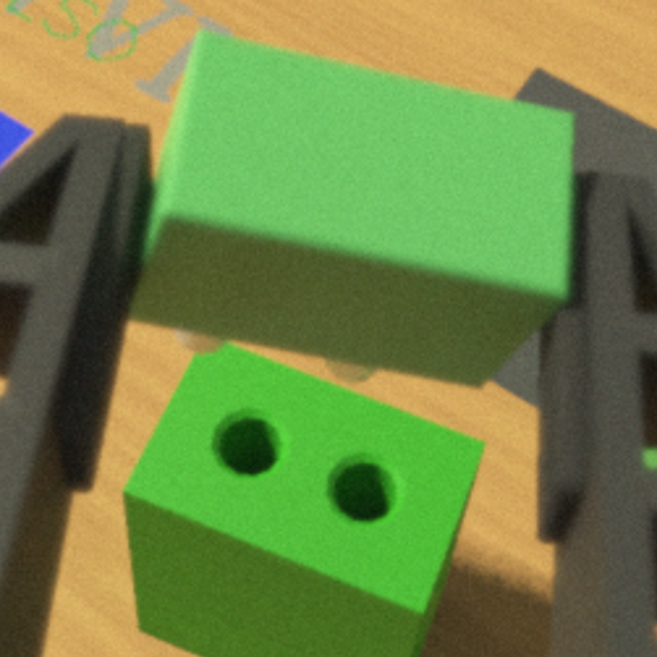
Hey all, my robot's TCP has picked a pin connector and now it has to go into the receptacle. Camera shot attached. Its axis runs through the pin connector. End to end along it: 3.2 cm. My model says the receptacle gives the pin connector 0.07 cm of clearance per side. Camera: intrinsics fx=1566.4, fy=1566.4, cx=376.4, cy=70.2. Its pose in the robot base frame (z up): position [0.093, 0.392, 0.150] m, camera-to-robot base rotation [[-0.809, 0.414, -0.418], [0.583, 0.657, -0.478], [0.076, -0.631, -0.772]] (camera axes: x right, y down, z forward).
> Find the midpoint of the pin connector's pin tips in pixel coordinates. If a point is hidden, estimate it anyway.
[278, 340]
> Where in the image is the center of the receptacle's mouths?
[307, 465]
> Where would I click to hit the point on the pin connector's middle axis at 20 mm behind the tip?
[336, 237]
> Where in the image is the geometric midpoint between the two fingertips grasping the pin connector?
[352, 180]
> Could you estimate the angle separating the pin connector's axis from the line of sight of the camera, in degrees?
23°
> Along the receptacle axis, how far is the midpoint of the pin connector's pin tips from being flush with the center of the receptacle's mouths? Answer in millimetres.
32.3 mm
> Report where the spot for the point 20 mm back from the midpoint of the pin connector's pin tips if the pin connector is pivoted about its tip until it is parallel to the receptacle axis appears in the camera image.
[286, 194]
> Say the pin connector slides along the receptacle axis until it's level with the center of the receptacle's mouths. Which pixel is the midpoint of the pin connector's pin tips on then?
[268, 510]
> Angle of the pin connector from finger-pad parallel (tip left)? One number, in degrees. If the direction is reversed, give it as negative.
11
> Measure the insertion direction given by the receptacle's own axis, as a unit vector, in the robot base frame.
[0.00, 0.00, -1.00]
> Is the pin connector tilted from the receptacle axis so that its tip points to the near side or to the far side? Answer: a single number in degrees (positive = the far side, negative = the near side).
8
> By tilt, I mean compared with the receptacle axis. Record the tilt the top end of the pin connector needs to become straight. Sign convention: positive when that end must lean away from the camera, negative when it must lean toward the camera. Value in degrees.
8°
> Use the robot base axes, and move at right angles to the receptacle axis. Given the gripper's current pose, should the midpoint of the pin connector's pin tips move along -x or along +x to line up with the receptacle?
-x
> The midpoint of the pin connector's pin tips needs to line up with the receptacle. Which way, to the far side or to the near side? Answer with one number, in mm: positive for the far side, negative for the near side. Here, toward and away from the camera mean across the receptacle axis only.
4.7
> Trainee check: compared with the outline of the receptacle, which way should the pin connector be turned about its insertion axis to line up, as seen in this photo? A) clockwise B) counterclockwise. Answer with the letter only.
A
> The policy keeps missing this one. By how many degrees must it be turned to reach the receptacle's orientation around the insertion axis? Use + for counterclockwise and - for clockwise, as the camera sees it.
-16°
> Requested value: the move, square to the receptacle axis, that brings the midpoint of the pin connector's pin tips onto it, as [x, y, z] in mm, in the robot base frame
[-5.6, -1.7, 0.0]
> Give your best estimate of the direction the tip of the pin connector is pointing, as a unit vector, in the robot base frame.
[0.06, -0.22, -0.97]
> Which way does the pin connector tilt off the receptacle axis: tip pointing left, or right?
left
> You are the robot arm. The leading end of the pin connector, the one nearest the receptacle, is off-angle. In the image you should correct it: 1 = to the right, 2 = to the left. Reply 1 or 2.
1
